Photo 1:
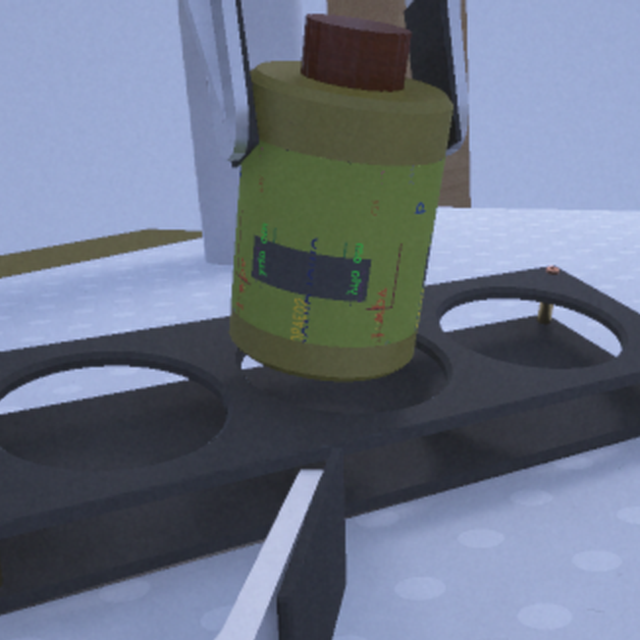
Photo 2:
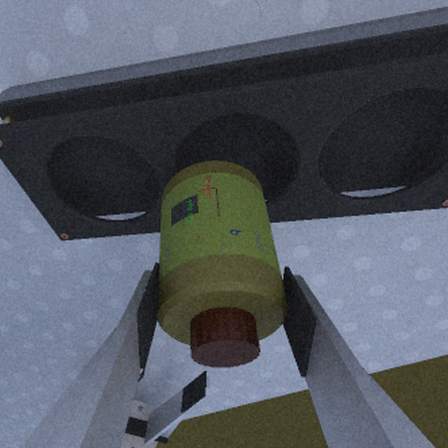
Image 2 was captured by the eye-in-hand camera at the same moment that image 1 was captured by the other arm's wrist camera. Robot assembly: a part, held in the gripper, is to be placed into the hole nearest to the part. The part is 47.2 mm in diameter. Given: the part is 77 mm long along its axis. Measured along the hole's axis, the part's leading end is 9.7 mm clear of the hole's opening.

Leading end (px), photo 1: (321, 345)
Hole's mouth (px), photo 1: (345, 360)
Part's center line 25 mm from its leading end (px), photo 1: (332, 251)
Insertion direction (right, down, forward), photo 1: [-0.10, 0.84, 0.53]
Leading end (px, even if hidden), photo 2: (211, 200)
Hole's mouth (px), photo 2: (235, 172)
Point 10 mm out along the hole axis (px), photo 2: (235, 186)
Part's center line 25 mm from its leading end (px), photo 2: (215, 240)
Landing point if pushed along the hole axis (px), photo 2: (211, 186)
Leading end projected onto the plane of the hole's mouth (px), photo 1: (319, 379)
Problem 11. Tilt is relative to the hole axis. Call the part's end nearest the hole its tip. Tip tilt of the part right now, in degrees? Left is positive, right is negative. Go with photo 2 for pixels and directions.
+4°
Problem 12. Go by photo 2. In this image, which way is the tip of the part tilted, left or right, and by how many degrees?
Left, 4 degrees
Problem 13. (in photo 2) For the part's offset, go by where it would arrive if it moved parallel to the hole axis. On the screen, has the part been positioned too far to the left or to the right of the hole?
It has been positioned too far to the left.
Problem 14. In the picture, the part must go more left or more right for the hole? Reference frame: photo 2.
More right
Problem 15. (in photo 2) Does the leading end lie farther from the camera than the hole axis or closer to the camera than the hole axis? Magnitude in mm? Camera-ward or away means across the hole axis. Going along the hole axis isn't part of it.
8.3 mm farther
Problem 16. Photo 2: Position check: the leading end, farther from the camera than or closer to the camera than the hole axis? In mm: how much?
8.3 mm farther
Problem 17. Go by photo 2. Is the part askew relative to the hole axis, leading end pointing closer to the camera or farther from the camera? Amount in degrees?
2° farther
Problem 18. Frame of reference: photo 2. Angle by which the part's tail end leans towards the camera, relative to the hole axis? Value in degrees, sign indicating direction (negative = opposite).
2
